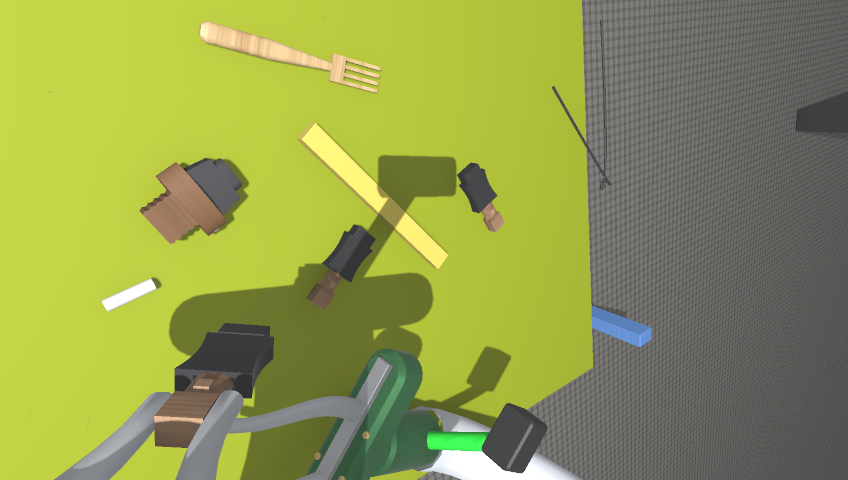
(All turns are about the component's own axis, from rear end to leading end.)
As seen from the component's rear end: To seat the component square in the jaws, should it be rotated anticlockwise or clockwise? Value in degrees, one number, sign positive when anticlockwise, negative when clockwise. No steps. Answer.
5.5
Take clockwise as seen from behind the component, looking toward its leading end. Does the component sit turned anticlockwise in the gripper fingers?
no
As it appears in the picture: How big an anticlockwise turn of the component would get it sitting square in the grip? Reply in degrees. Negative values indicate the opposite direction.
5.5
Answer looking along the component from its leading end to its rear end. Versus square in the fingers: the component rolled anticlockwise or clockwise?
anticlockwise
